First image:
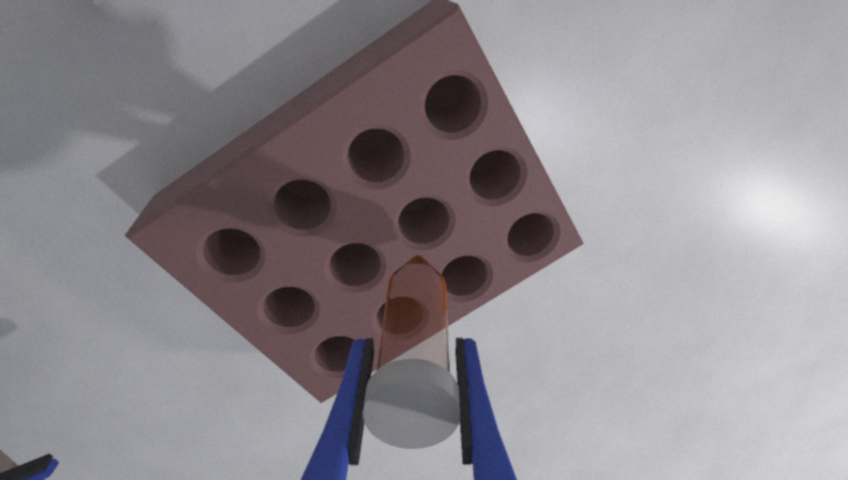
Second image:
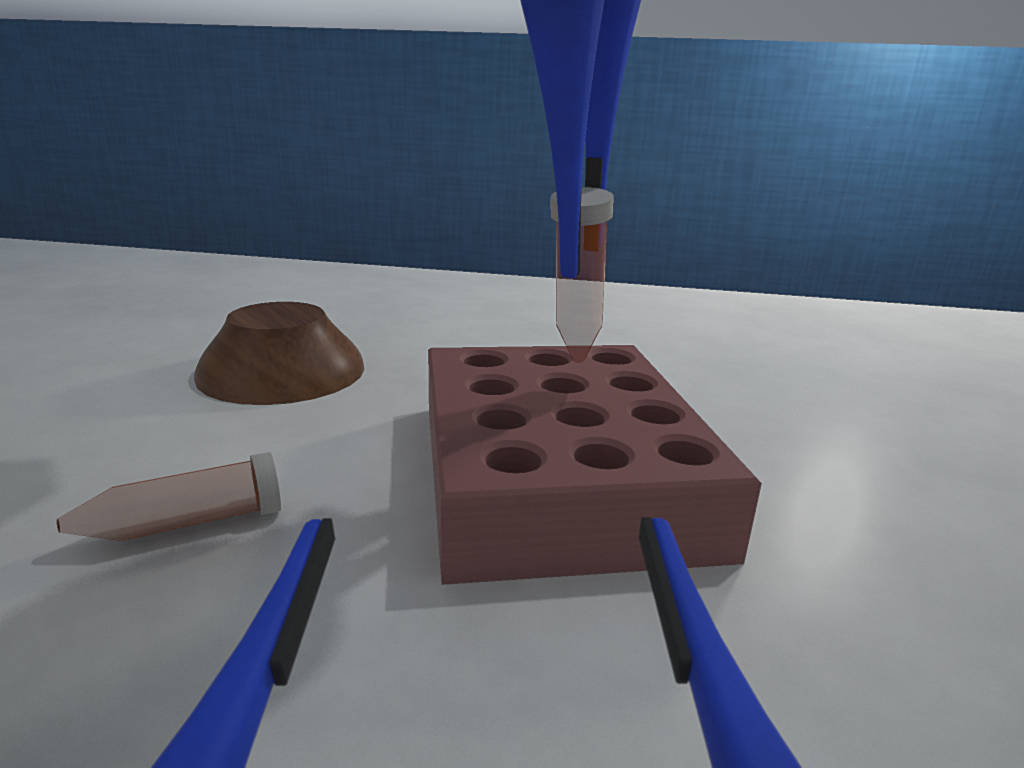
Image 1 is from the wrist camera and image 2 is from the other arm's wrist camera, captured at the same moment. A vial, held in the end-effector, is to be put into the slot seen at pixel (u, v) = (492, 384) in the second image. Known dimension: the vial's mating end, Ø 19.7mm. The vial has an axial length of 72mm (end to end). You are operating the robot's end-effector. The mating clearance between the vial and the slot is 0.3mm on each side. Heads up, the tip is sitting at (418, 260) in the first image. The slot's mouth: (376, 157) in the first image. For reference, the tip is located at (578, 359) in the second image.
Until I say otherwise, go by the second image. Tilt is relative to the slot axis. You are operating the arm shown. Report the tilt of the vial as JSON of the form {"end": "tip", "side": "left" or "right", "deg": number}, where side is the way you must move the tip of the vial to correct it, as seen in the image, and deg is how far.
{"end": "tip", "side": "left", "deg": 4}
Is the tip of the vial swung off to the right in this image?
Yes.
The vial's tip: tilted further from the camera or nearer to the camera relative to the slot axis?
further
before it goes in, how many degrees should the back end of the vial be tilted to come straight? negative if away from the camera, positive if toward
-10°
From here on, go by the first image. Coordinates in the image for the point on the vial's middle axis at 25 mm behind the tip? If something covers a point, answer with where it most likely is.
(416, 301)
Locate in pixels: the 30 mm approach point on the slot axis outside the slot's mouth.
(385, 191)
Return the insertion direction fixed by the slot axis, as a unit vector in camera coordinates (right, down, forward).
[-0.18, -0.48, 0.86]
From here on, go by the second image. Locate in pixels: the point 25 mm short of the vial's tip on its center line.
(579, 308)
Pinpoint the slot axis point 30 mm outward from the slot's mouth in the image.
(493, 320)
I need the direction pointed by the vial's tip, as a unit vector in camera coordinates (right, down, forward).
[0.04, 0.84, 0.54]
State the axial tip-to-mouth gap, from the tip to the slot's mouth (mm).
14
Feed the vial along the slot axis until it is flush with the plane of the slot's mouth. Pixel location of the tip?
(575, 389)
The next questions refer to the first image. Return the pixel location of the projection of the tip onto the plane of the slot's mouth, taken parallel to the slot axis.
(412, 242)
